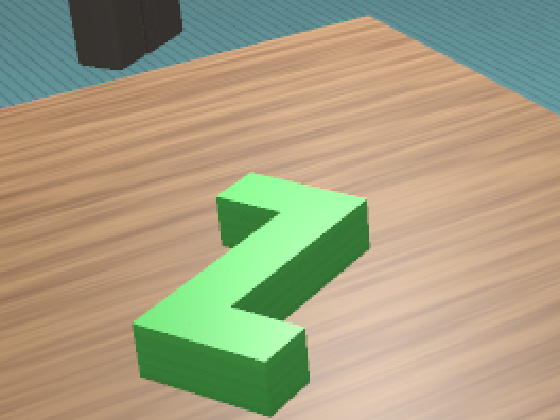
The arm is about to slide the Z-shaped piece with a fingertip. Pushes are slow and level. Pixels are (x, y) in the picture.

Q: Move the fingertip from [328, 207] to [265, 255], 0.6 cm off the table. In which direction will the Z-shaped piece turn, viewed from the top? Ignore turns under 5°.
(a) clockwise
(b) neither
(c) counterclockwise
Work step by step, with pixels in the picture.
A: In the picture, it goes mostly left.
The center of mass is at [259, 283]. Projected to the push's height, it's at [261, 297].
The push's line passes above the center of mass.
Pushing left, above the center of mass, turns it counterclockwise.
Answer: c
